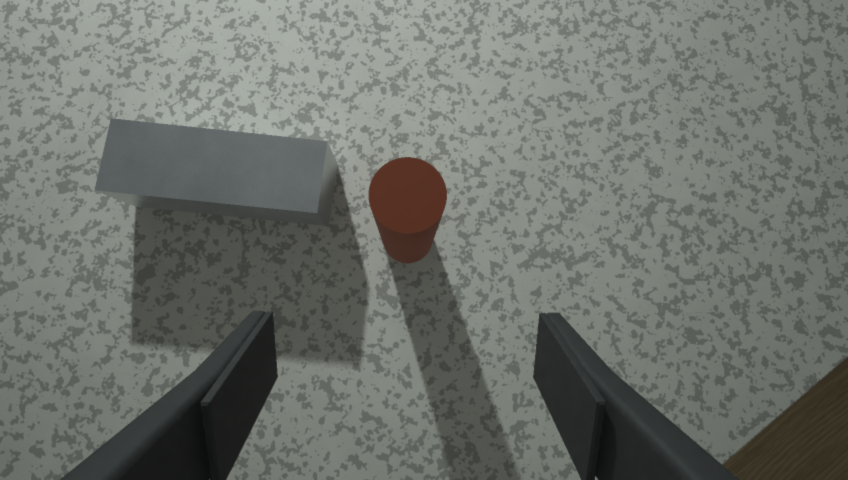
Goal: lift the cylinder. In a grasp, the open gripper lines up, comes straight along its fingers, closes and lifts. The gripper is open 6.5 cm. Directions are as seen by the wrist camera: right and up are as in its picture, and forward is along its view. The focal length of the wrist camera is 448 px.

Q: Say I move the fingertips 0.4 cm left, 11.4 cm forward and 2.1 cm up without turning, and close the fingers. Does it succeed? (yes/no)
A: no

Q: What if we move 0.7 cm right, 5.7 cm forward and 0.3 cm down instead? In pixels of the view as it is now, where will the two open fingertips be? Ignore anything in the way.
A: (345, 317) and (517, 318)

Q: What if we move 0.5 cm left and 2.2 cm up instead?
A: (255, 256) and (515, 258)

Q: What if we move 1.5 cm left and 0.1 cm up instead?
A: (213, 339) and (474, 340)

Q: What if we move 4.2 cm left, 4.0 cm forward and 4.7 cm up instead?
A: (190, 176) and (383, 179)
